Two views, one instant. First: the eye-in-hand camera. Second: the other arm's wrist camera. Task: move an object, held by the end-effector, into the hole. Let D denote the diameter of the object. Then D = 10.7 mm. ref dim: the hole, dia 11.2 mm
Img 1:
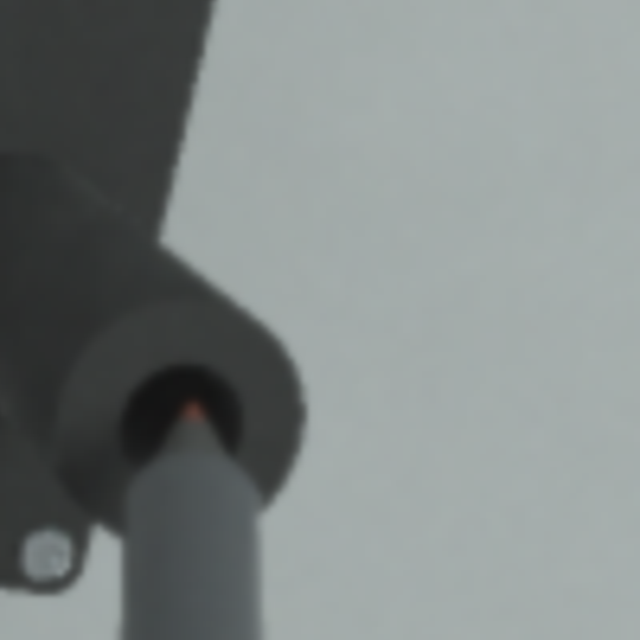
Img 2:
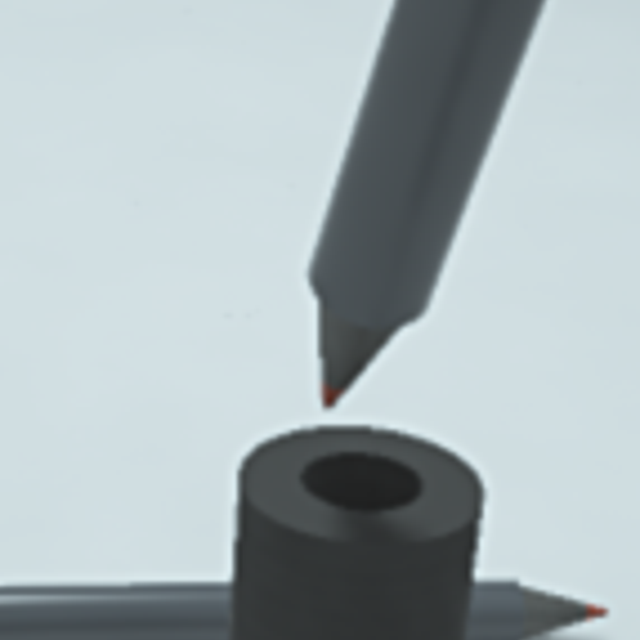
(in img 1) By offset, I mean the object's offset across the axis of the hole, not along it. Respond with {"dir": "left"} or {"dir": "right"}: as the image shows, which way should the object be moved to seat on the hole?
{"dir": "right"}
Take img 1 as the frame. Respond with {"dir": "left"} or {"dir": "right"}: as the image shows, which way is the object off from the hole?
{"dir": "left"}
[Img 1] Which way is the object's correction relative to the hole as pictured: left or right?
Right
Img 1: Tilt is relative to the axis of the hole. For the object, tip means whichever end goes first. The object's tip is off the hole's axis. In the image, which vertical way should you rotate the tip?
Down
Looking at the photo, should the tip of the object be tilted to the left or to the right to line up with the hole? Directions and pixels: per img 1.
To the left.
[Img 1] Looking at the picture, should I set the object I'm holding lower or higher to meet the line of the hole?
lower
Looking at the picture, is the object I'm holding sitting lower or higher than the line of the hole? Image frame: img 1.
higher
